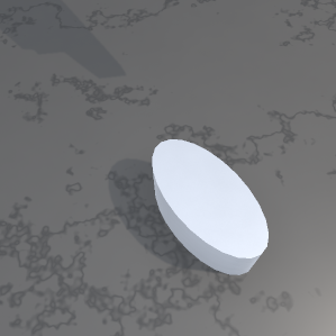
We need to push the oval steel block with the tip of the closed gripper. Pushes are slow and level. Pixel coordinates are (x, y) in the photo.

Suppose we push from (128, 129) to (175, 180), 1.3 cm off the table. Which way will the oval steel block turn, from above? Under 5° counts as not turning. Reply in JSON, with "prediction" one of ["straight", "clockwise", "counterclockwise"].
{"prediction": "straight"}
